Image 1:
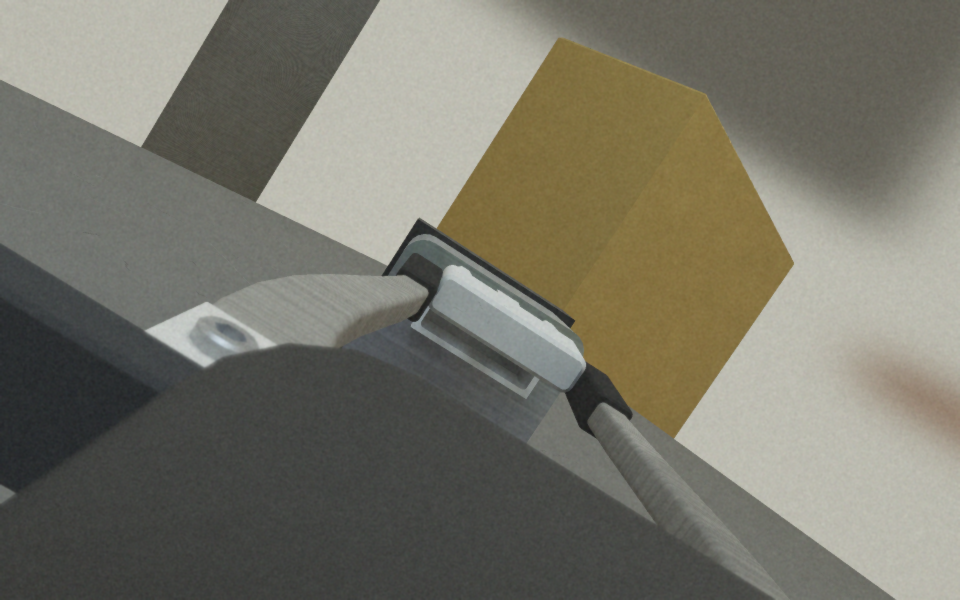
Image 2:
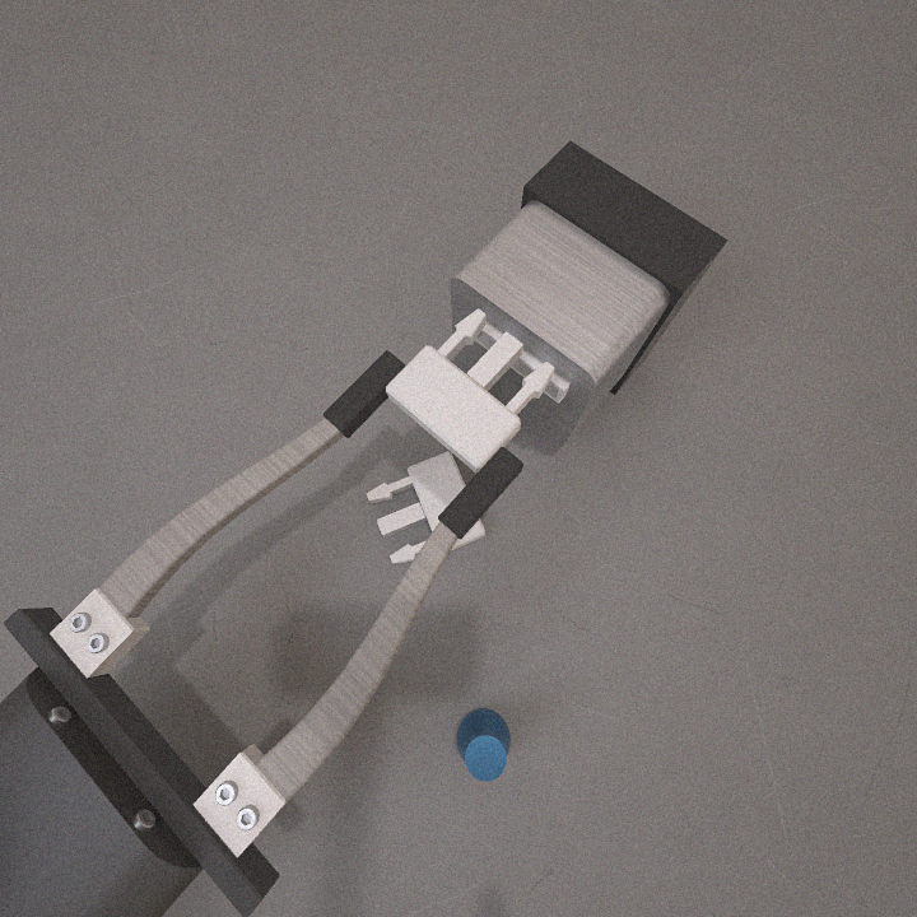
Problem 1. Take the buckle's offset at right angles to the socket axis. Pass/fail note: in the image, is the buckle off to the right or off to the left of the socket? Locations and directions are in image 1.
Off to the right

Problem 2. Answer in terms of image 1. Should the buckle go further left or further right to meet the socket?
left

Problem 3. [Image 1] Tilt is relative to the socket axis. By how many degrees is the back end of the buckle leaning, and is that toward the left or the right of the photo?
3°, toward the left.

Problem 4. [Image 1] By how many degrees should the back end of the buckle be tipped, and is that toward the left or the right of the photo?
3°, toward the right.

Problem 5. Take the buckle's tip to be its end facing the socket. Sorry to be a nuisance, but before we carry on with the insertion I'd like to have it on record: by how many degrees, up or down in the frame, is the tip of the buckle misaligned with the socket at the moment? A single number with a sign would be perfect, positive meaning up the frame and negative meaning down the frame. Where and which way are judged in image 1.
+2°

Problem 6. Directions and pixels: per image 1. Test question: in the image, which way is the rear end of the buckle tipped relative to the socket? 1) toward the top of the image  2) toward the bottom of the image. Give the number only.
2

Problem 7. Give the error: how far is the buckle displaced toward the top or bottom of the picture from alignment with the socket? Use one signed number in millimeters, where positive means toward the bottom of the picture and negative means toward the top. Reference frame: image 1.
-11.8 mm

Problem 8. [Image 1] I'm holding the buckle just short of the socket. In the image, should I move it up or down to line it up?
down

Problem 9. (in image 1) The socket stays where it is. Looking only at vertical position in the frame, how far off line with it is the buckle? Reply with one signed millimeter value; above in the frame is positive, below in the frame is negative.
+11.8 mm
